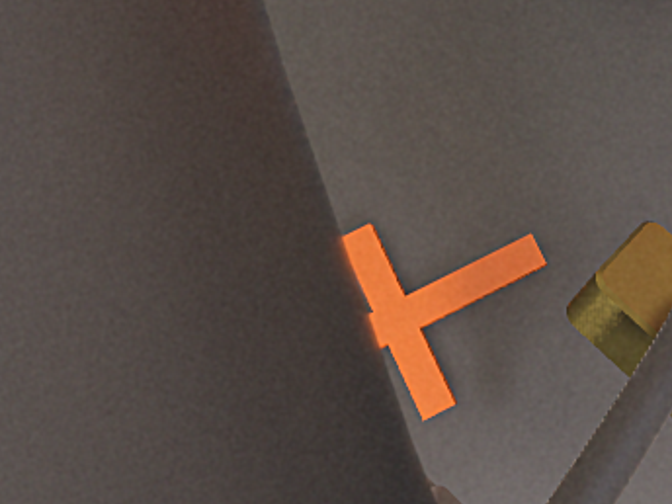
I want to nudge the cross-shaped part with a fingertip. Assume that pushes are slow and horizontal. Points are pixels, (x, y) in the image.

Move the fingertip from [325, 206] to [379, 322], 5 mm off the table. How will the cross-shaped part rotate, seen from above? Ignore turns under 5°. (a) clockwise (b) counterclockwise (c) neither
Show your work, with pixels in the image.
In the image, it goes mostly down.
The center of mass is at [397, 320].
The push's line passes left of the center of mass.
Pushing down, left of the center of mass, turns it counterclockwise.
Answer: b
